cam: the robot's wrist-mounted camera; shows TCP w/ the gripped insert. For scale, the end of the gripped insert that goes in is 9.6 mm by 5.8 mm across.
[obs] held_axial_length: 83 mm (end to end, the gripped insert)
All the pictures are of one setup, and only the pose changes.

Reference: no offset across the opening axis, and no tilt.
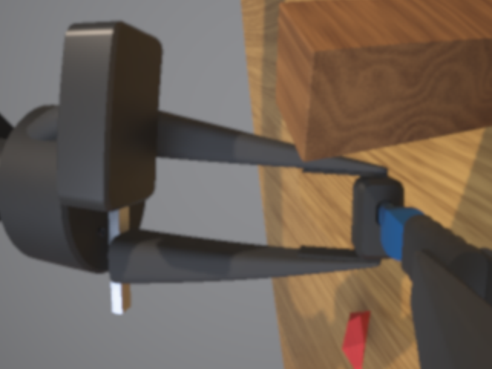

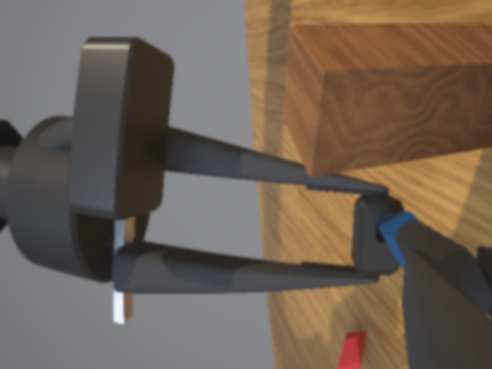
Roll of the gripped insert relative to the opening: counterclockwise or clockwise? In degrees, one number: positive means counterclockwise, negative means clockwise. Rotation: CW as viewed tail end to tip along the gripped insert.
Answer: +31
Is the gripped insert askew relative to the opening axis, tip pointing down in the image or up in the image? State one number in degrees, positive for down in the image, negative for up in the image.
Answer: 0
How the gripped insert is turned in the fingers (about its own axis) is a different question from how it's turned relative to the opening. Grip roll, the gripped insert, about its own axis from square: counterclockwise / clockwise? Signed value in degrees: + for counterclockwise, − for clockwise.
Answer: +30
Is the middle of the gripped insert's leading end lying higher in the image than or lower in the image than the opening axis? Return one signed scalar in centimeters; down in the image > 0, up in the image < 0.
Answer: -0.39
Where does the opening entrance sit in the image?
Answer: [384, 230]

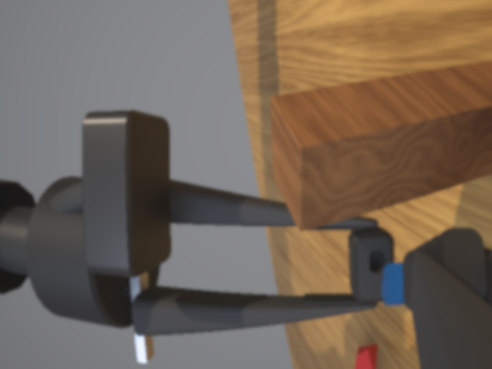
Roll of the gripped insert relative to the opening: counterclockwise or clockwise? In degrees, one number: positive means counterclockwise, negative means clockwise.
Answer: -4
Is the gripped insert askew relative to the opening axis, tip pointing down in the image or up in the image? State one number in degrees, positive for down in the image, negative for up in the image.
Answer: +19
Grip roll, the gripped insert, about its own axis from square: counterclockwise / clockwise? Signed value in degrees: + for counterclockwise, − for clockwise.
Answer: 0
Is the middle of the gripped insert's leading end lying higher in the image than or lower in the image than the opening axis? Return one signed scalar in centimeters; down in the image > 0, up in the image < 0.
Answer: +0.50
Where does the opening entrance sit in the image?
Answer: [377, 261]

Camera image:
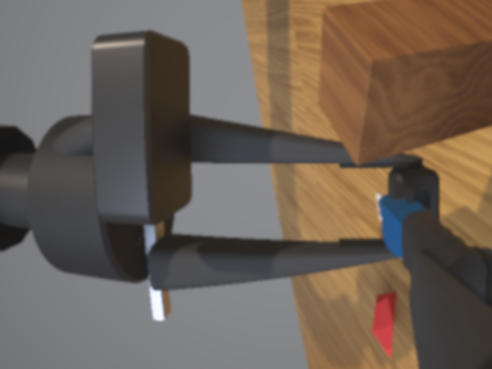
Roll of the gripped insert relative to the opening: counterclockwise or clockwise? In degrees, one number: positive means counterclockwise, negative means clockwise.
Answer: +2
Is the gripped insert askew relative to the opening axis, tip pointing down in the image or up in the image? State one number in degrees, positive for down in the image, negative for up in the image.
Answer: 0
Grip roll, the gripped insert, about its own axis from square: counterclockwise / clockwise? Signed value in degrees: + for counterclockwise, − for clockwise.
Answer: +6
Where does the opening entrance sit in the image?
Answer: [422, 202]
